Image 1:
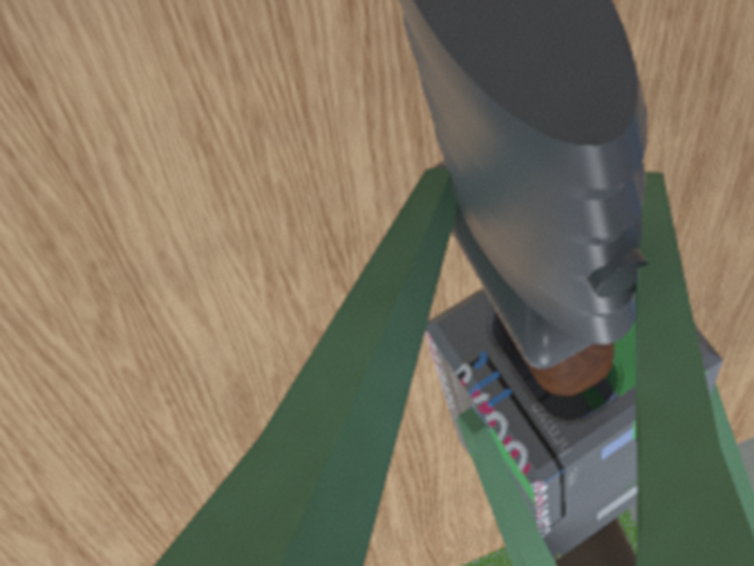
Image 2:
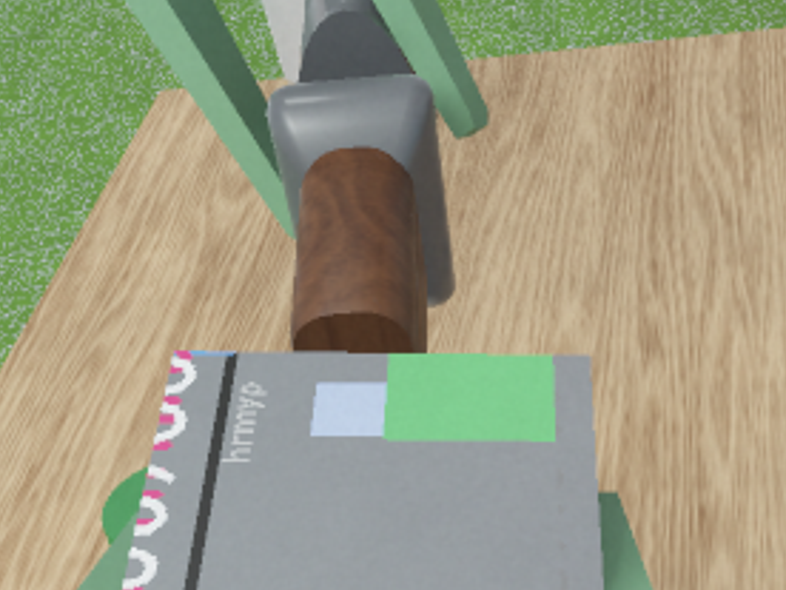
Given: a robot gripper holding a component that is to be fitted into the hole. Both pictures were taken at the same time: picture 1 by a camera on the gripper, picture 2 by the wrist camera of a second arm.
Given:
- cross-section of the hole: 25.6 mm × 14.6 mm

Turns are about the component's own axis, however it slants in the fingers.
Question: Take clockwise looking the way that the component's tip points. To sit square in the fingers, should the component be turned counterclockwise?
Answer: no

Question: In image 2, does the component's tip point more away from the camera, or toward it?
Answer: toward

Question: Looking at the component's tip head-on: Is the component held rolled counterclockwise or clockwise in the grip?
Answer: clockwise

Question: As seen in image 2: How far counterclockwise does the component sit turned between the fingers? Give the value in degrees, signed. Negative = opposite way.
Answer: -32

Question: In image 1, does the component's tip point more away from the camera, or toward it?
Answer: away

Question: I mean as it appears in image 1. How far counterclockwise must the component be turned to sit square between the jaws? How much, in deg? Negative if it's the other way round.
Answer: -32
